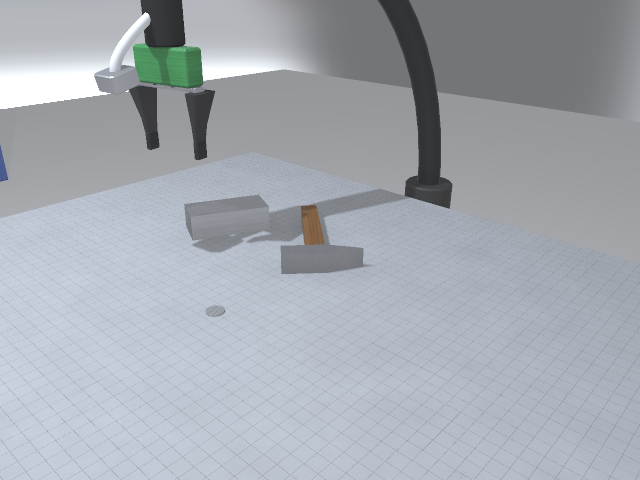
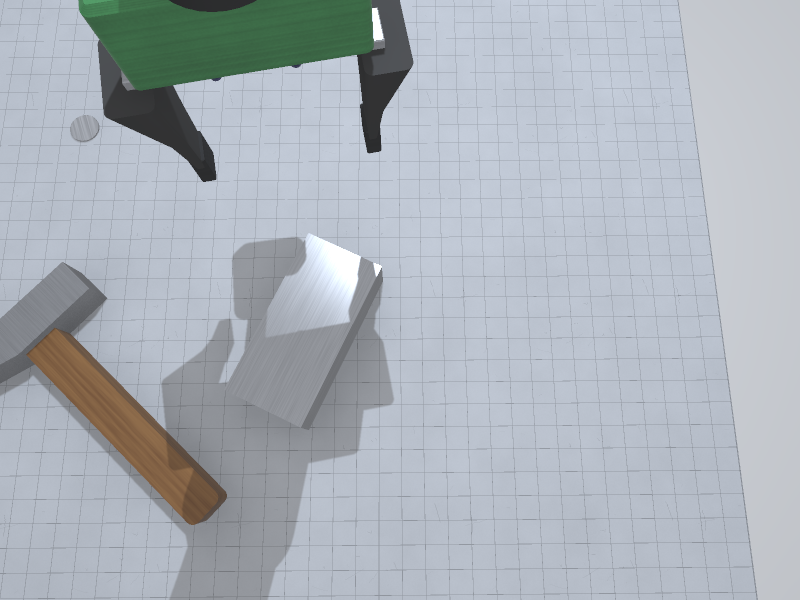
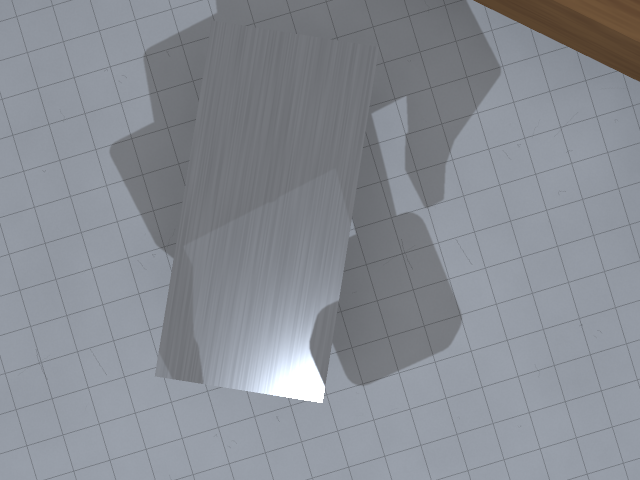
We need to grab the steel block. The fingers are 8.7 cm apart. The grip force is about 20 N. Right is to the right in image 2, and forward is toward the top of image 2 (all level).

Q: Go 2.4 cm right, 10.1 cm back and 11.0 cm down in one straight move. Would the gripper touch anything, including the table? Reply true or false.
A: true
